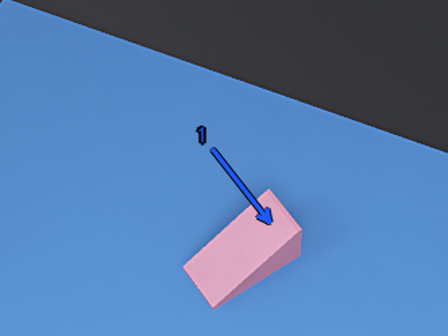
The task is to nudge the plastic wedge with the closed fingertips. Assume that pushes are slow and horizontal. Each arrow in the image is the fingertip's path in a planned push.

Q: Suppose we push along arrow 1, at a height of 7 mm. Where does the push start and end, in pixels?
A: From [213, 150] to [269, 221]

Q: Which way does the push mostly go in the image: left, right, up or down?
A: down

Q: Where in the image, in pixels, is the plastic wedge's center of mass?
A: [253, 246]

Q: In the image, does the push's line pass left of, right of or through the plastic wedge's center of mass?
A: Right of it

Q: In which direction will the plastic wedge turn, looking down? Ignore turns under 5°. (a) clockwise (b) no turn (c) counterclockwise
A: a
